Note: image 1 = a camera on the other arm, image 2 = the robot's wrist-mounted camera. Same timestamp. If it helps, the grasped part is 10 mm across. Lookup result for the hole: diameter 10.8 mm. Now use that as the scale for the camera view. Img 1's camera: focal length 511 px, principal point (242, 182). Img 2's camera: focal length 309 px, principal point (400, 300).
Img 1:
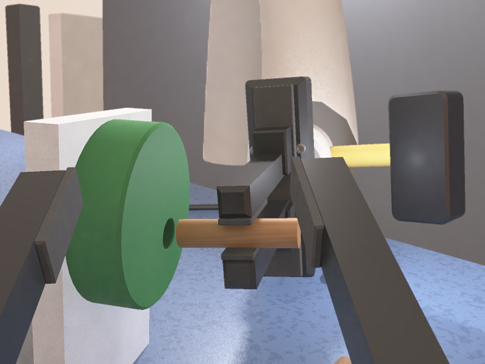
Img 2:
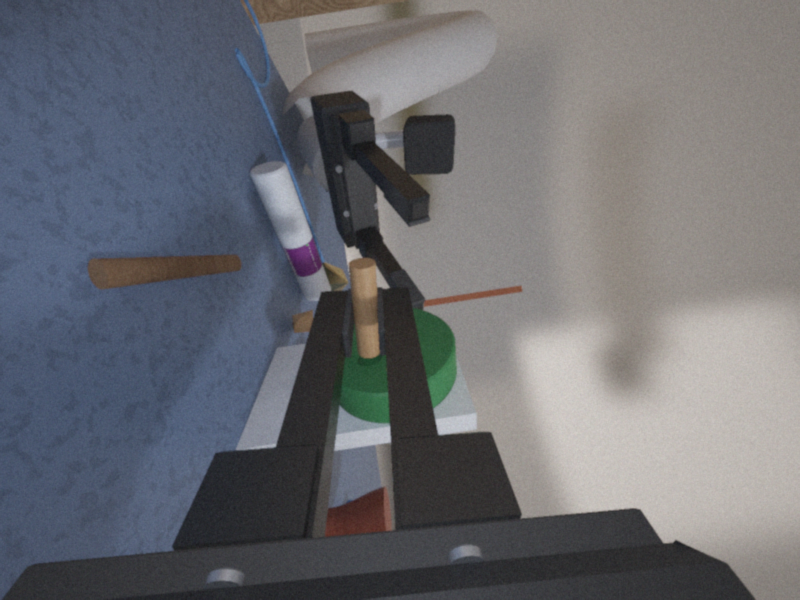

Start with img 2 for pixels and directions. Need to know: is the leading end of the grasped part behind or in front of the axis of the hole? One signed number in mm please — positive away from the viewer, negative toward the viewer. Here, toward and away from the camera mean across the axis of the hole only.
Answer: -0.7

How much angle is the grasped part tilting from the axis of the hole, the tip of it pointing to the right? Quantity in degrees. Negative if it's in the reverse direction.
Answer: -7

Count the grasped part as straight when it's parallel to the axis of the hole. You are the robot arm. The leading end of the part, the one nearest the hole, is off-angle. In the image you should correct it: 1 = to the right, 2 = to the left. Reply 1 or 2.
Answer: 1

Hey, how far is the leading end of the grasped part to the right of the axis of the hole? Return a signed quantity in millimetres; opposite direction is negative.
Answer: 0.5
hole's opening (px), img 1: (168, 234)
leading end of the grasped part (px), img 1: (180, 233)
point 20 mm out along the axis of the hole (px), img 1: (223, 240)
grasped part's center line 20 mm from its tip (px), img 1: (235, 233)
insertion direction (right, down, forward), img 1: [-0.97, -0.09, 0.20]
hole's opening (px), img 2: (369, 356)
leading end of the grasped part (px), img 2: (369, 350)
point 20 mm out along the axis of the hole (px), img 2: (360, 320)
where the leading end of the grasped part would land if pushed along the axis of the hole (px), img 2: (370, 357)
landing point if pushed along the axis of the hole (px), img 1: (169, 232)
